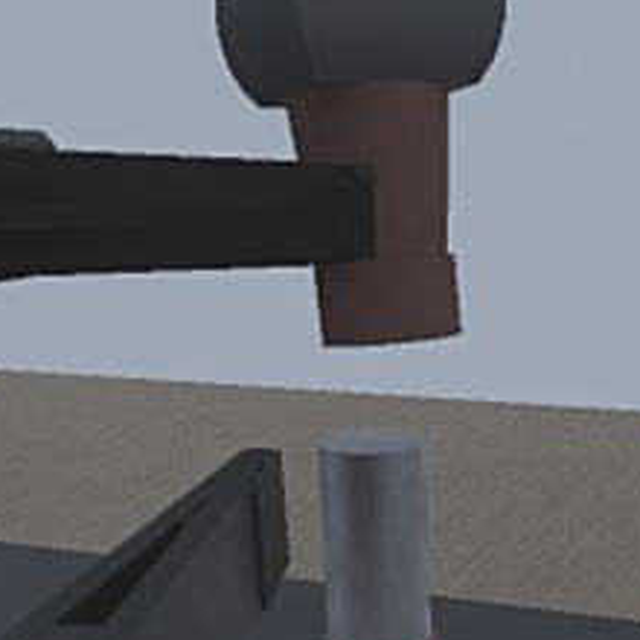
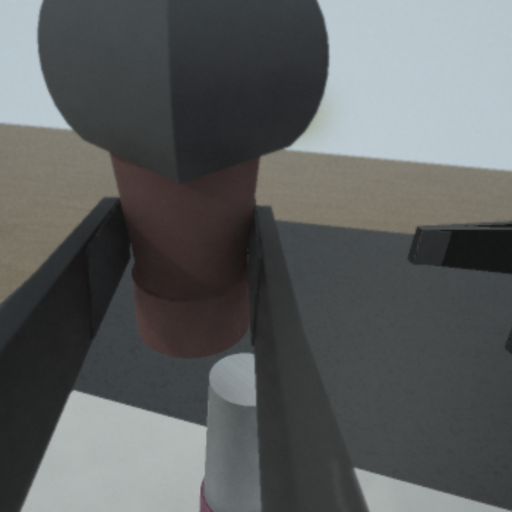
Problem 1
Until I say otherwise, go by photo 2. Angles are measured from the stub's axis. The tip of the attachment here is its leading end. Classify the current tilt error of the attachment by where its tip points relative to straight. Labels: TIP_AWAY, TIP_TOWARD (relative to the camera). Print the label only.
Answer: TIP_AWAY
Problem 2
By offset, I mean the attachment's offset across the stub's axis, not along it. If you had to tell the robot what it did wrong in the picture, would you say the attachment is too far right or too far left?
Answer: I'd say it's too far left.
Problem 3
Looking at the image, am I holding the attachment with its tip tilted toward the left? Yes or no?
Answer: No
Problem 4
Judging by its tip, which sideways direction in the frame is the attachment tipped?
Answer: Right
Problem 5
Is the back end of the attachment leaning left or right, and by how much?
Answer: Left, 3°
